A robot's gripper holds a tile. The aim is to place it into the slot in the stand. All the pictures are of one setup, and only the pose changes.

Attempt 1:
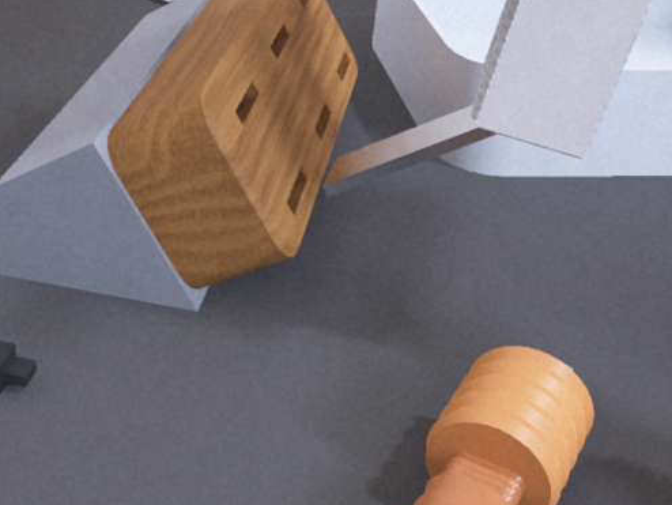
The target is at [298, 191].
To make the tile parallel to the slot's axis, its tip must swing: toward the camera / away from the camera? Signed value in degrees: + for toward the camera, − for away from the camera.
-0.4
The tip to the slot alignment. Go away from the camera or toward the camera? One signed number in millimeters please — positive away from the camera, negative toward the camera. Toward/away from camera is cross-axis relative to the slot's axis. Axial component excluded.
+2.7
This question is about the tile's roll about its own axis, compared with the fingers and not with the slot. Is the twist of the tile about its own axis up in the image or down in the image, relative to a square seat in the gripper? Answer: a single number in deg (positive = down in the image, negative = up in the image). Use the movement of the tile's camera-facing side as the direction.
0.0
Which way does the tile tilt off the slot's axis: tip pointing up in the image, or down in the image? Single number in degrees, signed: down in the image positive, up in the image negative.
+0.1
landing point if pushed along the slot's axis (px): [294, 191]

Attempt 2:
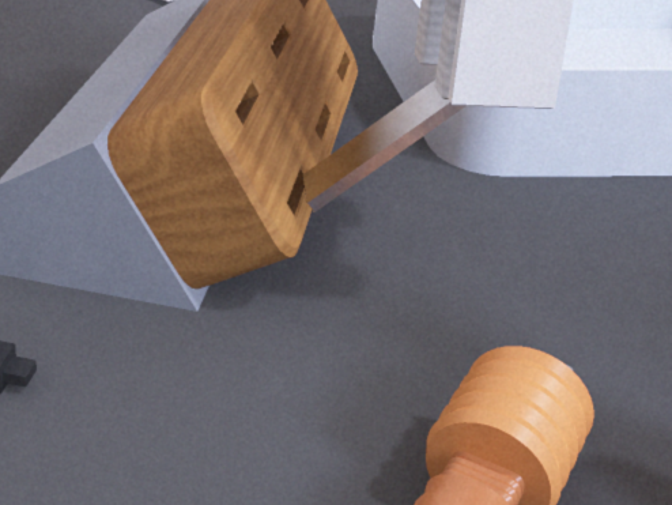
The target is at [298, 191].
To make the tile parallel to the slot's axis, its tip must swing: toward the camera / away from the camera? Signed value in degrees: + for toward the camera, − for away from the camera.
-9.8
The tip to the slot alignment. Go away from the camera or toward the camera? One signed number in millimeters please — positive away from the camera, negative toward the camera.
+1.8
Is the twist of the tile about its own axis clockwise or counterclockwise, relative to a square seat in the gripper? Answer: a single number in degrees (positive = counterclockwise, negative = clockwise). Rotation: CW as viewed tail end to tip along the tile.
0.0
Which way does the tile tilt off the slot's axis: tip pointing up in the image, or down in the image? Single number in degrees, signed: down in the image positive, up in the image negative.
+14.7
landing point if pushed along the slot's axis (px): [298, 196]

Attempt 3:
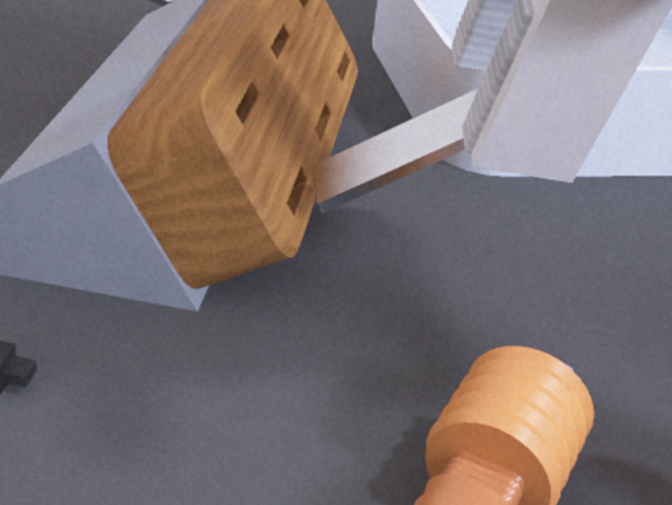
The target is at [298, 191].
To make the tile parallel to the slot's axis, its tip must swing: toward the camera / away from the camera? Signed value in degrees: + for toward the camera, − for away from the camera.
-9.8
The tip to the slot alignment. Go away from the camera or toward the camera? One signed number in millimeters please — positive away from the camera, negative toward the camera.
+2.1
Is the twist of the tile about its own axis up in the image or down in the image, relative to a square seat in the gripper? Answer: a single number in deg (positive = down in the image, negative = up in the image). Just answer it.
-10.7
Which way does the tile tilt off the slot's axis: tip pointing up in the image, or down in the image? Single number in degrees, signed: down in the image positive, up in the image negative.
+4.0
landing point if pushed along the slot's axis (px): [297, 196]

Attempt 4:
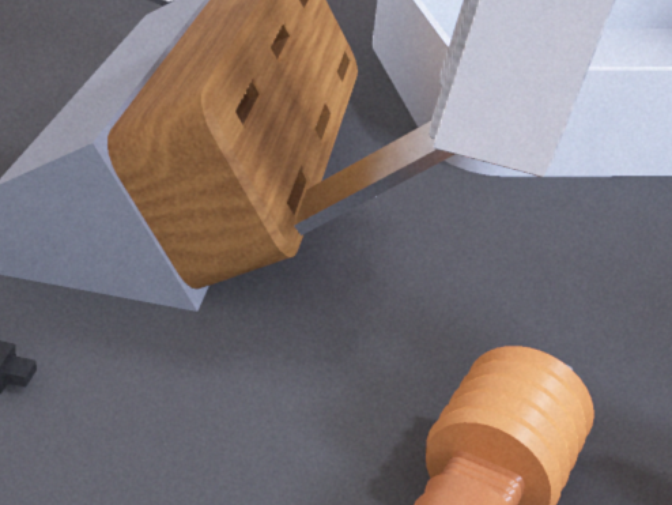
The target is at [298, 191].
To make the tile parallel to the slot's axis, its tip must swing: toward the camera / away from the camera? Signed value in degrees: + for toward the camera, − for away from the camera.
+2.0
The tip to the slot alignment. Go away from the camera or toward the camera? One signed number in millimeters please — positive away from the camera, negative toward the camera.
+12.9
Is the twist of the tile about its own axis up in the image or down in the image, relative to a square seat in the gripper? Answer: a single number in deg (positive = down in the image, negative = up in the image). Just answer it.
+0.1
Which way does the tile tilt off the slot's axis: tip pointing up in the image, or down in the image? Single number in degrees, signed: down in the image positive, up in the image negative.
+7.7
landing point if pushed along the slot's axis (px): [289, 217]

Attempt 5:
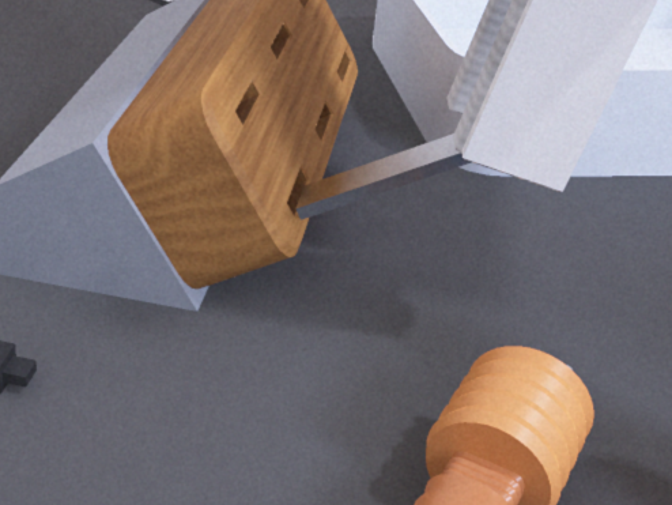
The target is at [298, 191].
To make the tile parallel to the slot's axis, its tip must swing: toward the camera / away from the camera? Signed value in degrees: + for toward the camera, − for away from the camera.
-8.7
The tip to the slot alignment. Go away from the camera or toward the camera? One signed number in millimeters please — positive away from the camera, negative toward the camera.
+5.3
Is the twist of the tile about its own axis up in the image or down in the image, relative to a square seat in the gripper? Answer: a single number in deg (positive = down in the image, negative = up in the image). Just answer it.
-5.1
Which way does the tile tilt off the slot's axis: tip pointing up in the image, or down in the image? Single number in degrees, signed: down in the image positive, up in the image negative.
-1.4
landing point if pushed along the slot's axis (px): [296, 204]

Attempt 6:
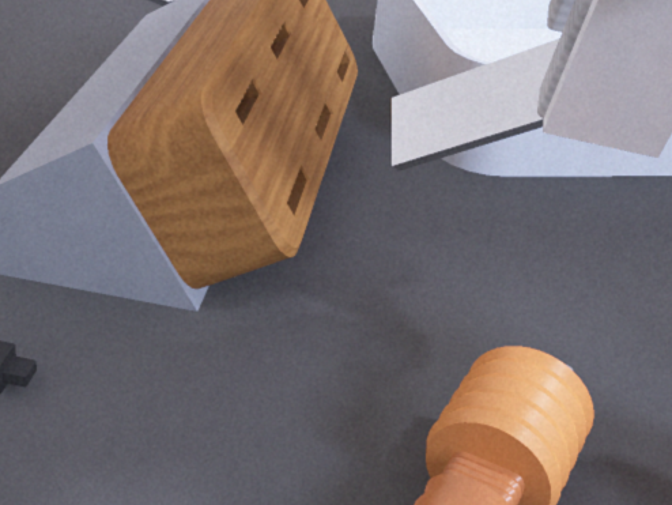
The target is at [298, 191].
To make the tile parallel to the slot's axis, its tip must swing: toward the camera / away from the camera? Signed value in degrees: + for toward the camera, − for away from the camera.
+11.3
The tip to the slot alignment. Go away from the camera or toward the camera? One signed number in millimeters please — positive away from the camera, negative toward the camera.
+2.2
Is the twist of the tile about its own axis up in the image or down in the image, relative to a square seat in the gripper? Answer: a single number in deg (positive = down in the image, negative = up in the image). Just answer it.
+18.0
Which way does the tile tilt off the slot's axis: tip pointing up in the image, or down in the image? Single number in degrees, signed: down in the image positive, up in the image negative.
-2.7
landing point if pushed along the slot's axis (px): [289, 174]

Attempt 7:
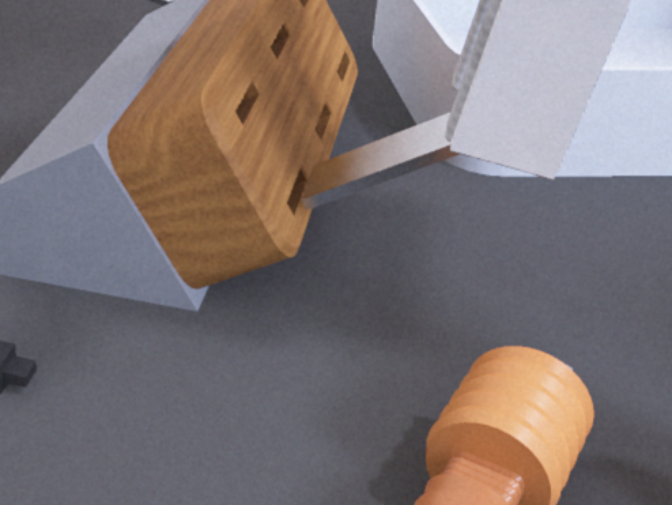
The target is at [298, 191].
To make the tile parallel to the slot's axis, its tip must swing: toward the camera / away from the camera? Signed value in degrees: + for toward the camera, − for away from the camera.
0.0
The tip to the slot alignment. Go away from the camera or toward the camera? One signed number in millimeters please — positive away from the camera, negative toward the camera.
0.0
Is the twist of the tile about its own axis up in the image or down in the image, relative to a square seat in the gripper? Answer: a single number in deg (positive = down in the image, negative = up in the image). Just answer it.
0.0
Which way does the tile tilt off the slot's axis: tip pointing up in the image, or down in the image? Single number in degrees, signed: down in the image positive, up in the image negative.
0.0
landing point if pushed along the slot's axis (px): [298, 191]

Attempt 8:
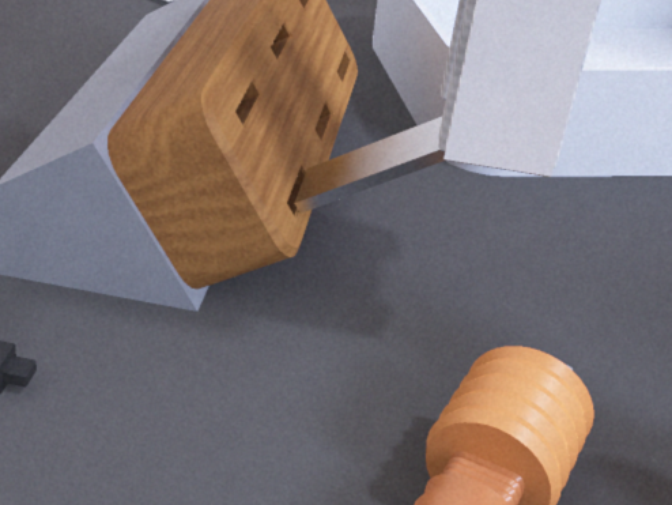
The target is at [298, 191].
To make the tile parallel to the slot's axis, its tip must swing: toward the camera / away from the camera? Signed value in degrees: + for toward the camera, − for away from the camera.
0.0
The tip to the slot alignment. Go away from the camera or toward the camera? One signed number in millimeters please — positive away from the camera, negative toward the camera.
-0.1
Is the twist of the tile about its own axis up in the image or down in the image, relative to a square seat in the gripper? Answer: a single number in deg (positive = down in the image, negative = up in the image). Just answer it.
+0.2
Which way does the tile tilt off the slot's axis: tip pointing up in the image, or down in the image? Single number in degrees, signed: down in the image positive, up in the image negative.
0.0
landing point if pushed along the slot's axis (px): [299, 192]
